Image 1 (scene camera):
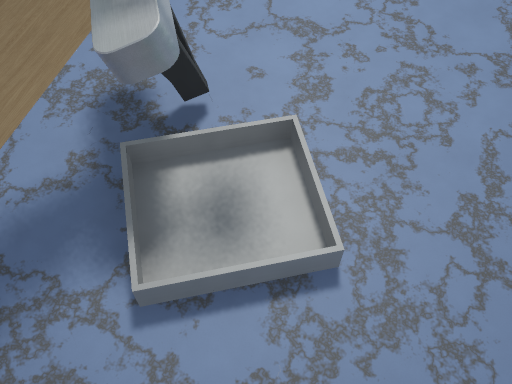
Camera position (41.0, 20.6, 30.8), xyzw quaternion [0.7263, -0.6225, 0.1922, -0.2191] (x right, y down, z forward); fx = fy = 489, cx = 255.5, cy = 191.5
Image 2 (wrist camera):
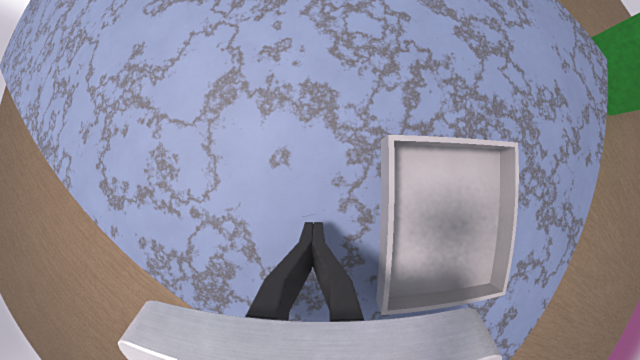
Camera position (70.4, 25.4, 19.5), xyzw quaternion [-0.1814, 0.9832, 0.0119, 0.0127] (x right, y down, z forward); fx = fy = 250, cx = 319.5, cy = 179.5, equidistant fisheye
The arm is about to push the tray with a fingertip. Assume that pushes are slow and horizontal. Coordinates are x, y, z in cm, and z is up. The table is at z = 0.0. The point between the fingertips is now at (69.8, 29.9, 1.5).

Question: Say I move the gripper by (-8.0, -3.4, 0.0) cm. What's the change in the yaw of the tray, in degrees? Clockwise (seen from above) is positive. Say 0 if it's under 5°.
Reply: 0

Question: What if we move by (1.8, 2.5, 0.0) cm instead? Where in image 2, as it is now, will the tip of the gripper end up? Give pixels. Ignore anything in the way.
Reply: (280, 255)
